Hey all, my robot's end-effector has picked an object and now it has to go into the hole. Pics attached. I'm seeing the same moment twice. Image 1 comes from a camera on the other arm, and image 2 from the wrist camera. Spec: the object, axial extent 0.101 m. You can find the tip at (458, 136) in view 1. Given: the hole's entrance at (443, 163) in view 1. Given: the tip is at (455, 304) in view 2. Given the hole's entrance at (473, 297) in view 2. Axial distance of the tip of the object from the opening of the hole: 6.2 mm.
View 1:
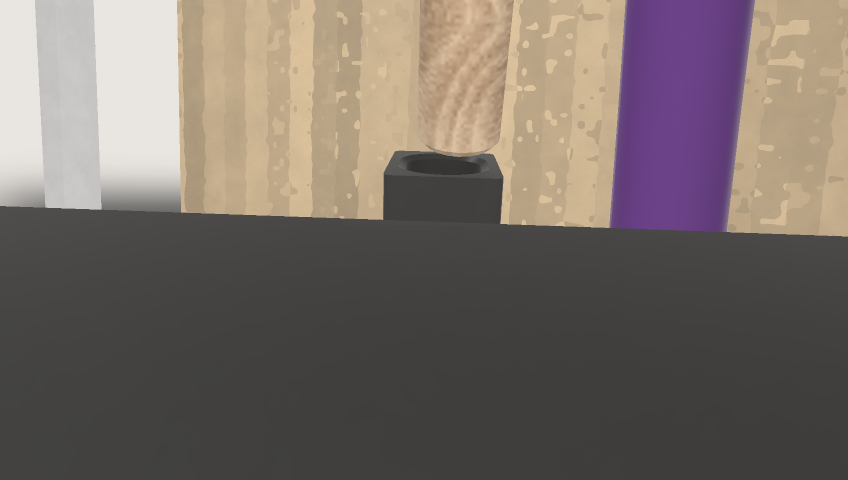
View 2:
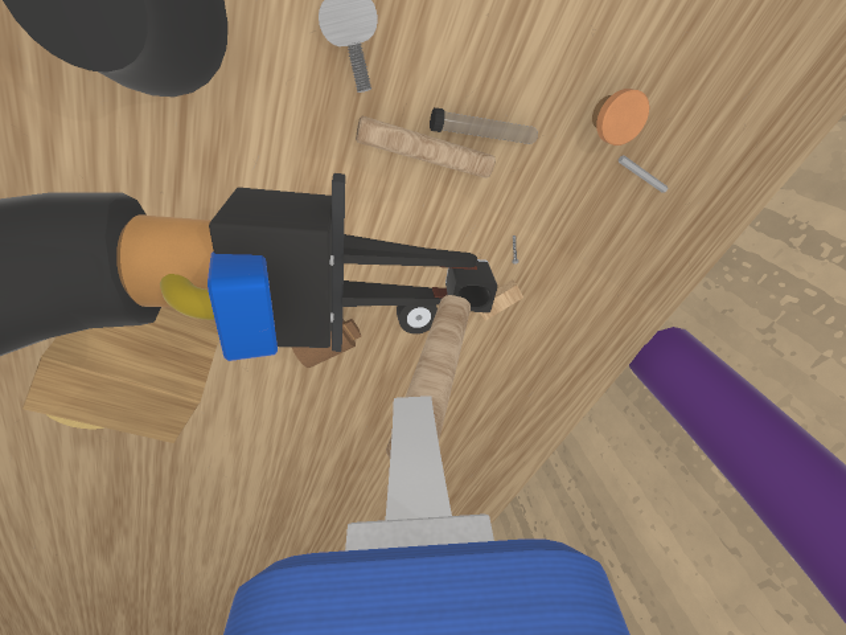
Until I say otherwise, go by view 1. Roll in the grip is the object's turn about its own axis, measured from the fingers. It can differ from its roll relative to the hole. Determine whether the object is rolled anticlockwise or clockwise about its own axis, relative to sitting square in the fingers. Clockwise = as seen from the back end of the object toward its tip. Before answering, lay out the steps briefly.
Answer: Across its tip, its midline runs from (425, 134) to (490, 137)
Square in the fingers, that would run from (425, 136) to (489, 135)
So it's rolled about 9° clockwise
Answer: clockwise
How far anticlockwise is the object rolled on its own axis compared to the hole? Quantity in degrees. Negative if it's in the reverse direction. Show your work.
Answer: Across its tip, its midline runs from (425, 134) to (490, 137)
Matched to the hole, that would run from (425, 134) to (490, 137)
So it's rolled about 0°
Answer: 0
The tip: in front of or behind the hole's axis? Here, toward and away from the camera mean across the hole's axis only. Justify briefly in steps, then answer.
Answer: View 1: tip at (458, 136), hole at (443, 163)
View 2: tip at (455, 304), hole at (473, 297)
Let g be the gap along the axis, d the offset away from view 1's camera, and s the offset to the right in view 1
s ≈ 2.1 mm
In view 1 it looks 4.1 mm out along the axis: 0.98 g + 0.18 d = 4.1
In view 2 it looks -10.4 mm across the axis (right is positive): 0.89 d - 0.45 s = -10.4
Solving: g = 6.1 mm, d = -10.6 mm
Answer: in front
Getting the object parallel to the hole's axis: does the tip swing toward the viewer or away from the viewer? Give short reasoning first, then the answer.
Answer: If it were straight, the object would be seen about 82° from end-on
It's seen about 66° from end-on
Its back end leans 82 - 66 = 16° toward the viewer, so its tip points away from the viewer
Answer: toward
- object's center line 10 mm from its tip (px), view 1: (462, 70)
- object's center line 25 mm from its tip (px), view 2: (447, 331)
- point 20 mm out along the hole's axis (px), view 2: (480, 318)
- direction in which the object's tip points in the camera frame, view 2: [0.22, -0.56, 0.80]
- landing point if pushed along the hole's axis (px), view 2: (454, 298)
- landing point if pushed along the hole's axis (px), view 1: (456, 176)
